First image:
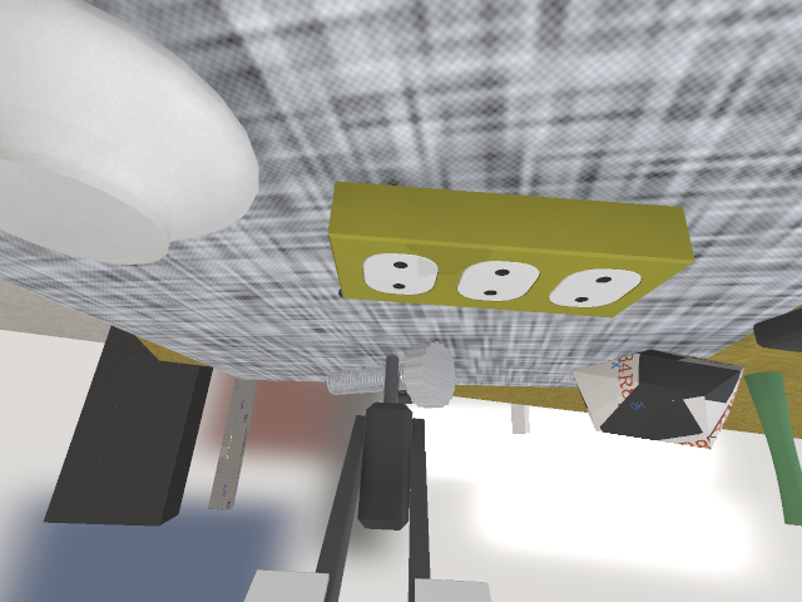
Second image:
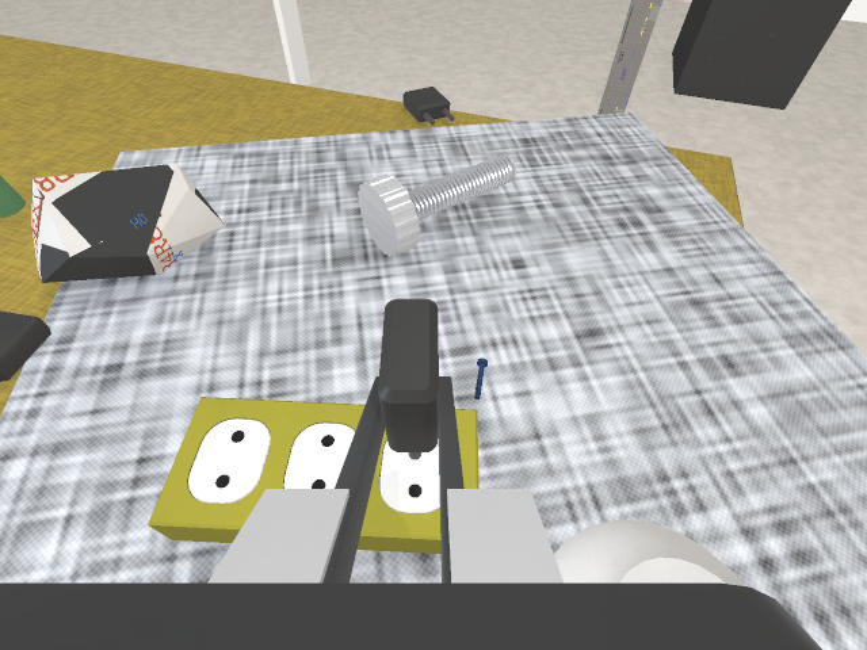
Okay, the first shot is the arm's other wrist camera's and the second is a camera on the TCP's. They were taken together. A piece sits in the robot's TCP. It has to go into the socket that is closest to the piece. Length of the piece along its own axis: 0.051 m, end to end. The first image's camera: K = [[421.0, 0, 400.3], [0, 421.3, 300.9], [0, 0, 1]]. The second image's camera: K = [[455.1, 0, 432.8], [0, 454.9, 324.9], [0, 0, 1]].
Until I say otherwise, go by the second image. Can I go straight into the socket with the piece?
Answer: No. Roll the piece 2° clockwise, as seen from its back end. Then guide it straight in.
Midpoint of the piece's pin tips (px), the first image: (393, 364)
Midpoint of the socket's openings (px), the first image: (399, 276)
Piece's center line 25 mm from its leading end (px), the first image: (389, 436)
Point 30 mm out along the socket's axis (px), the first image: (394, 350)
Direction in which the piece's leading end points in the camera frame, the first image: [0.05, -0.91, 0.41]
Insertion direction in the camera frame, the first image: [0.06, -0.92, 0.38]
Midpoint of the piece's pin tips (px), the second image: (415, 427)
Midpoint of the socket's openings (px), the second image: (416, 467)
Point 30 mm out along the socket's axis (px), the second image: (415, 434)
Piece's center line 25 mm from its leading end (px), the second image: (413, 392)
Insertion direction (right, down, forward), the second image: [-0.02, 0.63, 0.78]
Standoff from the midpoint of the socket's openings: 35.3 mm
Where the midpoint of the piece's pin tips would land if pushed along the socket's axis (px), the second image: (416, 467)
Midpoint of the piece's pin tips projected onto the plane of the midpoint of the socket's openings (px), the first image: (399, 276)
